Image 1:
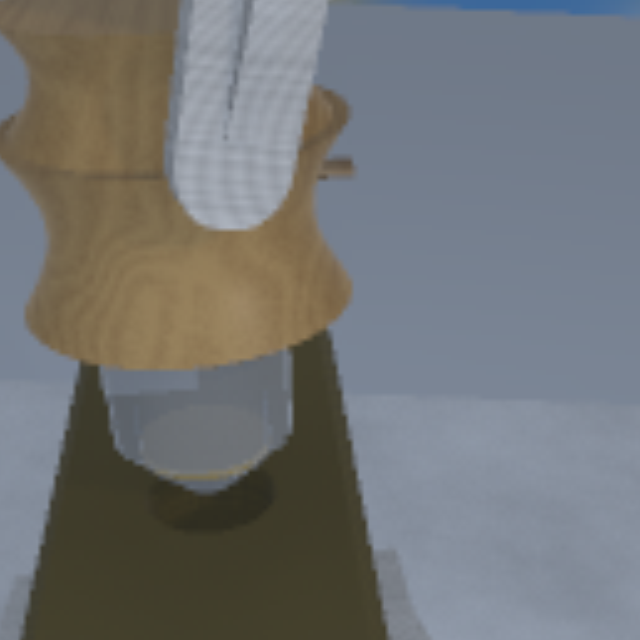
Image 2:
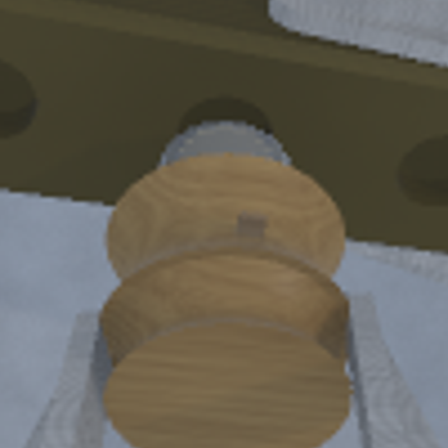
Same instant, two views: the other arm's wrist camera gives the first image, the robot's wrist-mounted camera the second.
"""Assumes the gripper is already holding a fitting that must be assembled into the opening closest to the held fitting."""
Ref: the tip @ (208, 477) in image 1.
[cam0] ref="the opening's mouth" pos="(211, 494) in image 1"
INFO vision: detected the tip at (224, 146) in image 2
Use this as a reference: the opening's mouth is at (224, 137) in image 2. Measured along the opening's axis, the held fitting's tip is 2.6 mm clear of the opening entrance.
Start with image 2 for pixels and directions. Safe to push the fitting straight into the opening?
Yes. It's lined up and straight, so push it straight in.
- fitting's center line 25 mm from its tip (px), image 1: (189, 299)
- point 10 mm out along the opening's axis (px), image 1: (204, 429)
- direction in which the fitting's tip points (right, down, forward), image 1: [0.06, 0.79, 0.60]
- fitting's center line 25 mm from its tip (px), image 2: (226, 244)
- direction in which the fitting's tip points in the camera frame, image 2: [-0.03, -0.76, 0.65]
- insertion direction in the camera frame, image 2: [-0.04, -0.76, 0.65]
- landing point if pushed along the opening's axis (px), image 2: (224, 137)
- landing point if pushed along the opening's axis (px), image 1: (210, 494)

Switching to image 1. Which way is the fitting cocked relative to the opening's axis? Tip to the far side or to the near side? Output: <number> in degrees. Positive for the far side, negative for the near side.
0
